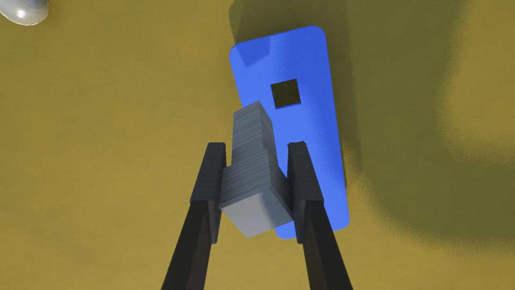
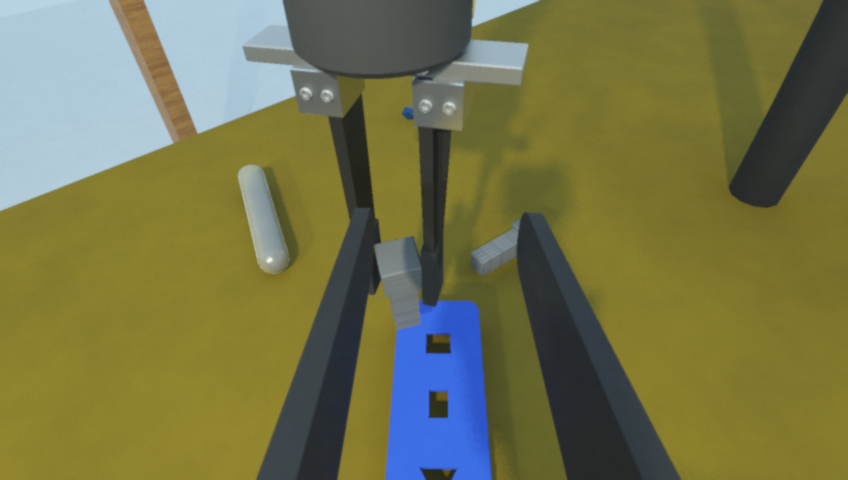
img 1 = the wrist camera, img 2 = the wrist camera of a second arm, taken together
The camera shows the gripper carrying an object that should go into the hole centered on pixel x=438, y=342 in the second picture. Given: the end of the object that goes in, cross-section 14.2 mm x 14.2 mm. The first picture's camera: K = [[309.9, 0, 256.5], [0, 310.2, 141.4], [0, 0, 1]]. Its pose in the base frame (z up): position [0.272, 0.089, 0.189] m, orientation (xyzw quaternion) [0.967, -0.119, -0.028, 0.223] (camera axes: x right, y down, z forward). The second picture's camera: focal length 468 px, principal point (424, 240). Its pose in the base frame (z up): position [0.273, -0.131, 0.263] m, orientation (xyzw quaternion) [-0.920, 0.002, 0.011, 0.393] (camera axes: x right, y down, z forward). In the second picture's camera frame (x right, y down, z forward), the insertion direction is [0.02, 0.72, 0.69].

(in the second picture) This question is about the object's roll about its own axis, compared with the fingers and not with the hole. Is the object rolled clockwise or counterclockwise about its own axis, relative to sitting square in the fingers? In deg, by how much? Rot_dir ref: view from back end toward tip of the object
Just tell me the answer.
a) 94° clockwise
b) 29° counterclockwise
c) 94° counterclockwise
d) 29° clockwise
b
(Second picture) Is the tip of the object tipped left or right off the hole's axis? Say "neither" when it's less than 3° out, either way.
neither
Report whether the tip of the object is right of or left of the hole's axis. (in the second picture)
Left
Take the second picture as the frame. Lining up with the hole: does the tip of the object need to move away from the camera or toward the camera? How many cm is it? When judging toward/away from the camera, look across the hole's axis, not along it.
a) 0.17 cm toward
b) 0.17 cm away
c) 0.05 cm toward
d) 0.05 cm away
a
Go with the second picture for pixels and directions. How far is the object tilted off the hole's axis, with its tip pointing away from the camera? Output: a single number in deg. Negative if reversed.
+10
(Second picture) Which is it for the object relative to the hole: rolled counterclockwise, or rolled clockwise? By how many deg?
16° counterclockwise
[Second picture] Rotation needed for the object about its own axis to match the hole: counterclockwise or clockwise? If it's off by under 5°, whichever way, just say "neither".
Clockwise
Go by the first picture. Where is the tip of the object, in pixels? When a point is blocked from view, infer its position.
(253, 116)
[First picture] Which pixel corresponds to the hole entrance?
(286, 94)
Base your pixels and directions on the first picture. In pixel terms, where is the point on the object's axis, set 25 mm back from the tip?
(254, 145)
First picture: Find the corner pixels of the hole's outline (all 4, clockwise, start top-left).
(270, 84), (296, 78), (301, 103), (275, 109)
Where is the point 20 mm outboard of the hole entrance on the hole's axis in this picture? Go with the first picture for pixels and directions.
(289, 105)
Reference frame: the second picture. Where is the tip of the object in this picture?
(405, 317)
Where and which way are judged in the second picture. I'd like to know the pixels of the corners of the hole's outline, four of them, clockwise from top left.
(426, 332), (450, 332), (450, 353), (426, 353)
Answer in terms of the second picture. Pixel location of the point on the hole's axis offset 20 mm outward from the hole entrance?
(438, 323)
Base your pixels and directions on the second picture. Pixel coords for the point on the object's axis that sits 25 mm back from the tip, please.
(403, 296)
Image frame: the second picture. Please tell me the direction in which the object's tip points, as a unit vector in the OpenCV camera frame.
[0.03, 0.59, 0.81]
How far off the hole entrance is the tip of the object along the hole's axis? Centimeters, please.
2.47 cm
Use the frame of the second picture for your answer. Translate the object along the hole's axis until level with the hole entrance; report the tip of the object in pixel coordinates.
(407, 341)
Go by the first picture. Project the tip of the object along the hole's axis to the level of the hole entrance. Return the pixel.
(253, 100)
